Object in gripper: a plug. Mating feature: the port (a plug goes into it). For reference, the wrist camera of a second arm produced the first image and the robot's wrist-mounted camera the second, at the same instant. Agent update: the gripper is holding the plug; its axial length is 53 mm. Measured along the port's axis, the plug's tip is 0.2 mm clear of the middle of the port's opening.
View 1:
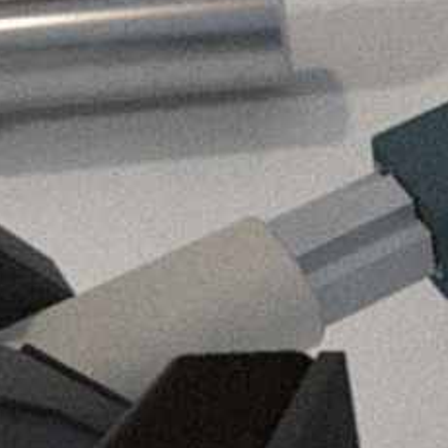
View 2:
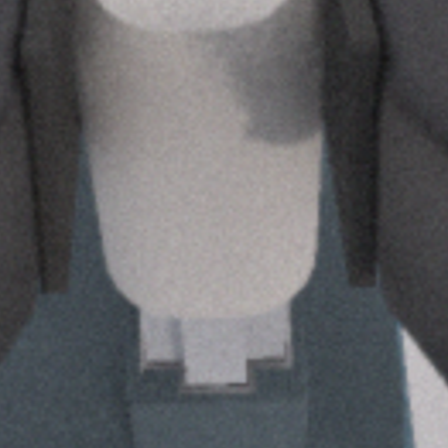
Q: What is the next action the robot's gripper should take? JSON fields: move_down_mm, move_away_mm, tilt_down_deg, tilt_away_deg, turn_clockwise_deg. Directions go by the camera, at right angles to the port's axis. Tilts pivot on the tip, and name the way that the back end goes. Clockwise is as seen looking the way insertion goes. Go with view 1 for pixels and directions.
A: {"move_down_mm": 0.0, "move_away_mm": 0.0, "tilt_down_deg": 0, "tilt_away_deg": 0, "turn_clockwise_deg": 0}
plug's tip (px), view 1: (407, 221)
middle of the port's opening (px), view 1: (409, 220)
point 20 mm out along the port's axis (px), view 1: (248, 297)
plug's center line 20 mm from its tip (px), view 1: (247, 297)
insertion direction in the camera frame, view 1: [0.81, -0.44, 0.38]
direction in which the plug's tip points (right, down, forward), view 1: [0.81, -0.44, 0.38]
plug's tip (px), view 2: (214, 324)
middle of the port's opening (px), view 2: (214, 324)
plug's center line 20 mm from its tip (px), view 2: (208, 216)
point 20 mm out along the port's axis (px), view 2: (208, 216)
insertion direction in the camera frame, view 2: [0.09, 0.60, 0.79]
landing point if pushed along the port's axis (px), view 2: (214, 325)
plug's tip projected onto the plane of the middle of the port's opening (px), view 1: (409, 220)
